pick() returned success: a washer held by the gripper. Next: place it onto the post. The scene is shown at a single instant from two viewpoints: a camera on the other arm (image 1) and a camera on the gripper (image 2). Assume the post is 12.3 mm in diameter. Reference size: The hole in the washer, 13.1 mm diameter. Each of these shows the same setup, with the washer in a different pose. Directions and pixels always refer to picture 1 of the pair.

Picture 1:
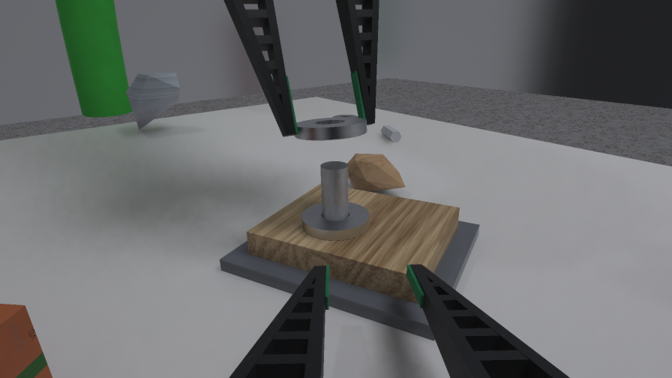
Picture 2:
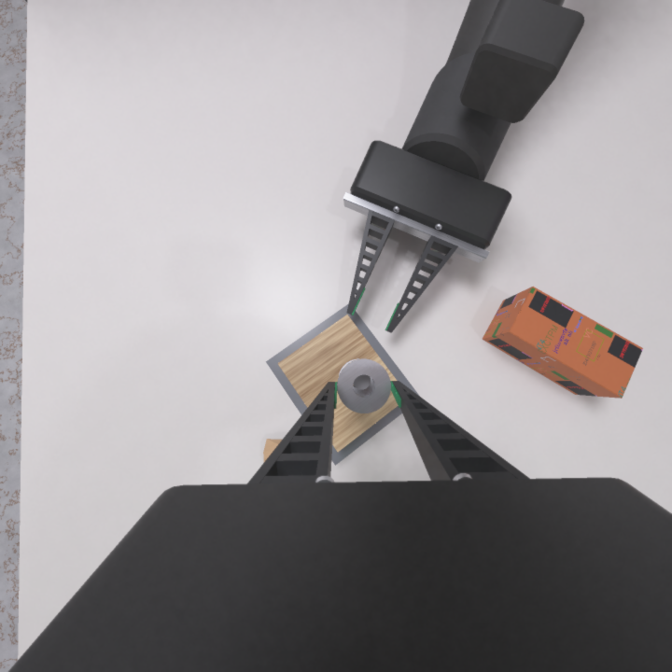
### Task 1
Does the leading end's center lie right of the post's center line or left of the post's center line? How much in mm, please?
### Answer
Left, 1 mm

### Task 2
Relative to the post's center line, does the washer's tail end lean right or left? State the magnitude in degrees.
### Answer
Left, 2 deg

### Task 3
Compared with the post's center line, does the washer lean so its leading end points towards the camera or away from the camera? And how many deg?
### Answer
Towards, 5 deg
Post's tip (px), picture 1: [334, 165]
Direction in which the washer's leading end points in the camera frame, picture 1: [0.06, 0.95, 0.29]
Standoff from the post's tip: 14 mm

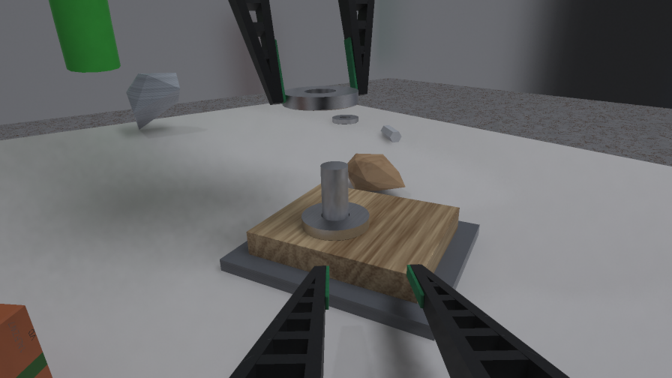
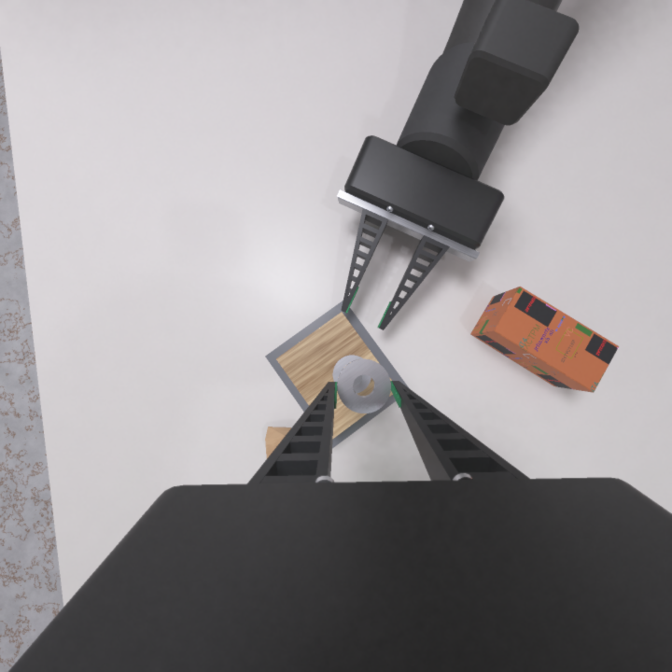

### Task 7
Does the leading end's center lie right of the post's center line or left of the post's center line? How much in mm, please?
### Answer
Left, 5 mm

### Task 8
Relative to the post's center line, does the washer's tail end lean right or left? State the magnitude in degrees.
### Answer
0 deg

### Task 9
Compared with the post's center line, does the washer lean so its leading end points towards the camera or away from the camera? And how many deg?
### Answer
0 deg
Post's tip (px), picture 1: [334, 165]
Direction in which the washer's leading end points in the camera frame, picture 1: [0.02, 0.93, 0.37]
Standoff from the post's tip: 27 mm

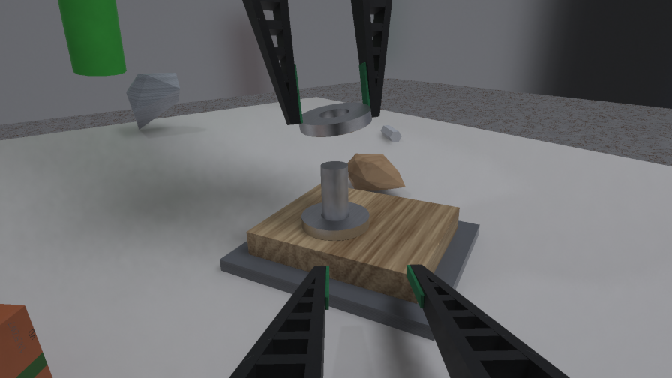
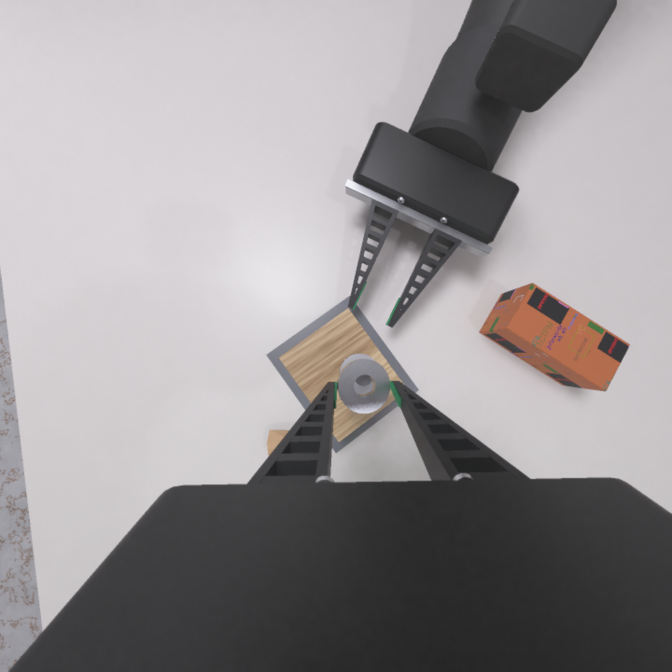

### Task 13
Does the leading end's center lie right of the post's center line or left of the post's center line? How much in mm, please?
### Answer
Right, 1 mm

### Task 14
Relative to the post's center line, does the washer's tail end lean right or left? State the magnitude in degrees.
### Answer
Left, 8 deg

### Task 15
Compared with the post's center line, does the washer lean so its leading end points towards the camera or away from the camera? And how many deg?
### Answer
Away, 4 deg
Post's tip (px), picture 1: [334, 165]
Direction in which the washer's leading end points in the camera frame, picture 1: [0.15, 0.89, 0.44]
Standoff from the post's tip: 17 mm
